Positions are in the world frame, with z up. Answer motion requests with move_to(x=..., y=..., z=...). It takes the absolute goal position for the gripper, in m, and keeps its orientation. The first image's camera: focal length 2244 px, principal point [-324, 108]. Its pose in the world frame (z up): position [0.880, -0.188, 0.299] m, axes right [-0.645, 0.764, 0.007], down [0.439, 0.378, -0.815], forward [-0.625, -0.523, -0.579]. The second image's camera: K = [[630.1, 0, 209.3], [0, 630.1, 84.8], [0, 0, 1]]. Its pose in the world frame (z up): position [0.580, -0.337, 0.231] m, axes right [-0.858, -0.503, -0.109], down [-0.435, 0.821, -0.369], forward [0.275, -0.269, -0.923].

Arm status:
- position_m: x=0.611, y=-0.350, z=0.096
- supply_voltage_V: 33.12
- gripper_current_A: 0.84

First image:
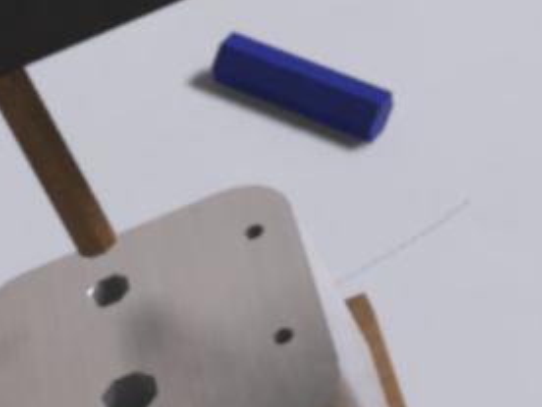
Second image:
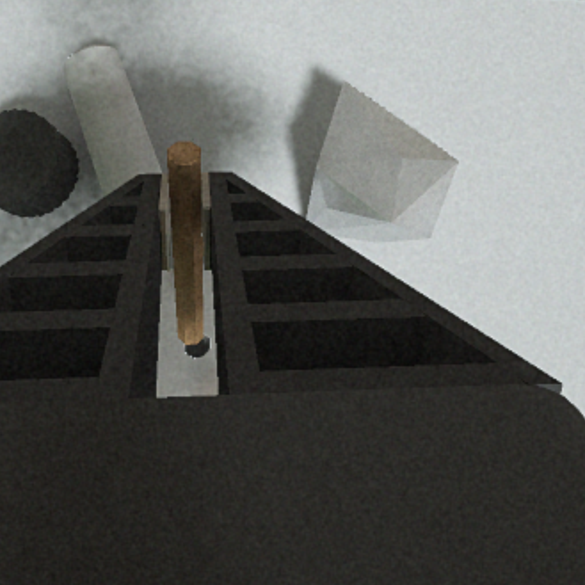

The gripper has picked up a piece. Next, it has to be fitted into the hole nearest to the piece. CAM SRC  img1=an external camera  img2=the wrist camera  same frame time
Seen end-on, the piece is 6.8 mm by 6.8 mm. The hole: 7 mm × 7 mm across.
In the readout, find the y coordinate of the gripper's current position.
-0.350 m
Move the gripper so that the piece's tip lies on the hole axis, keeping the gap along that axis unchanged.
move_to(x=0.612, y=-0.352, z=0.095)
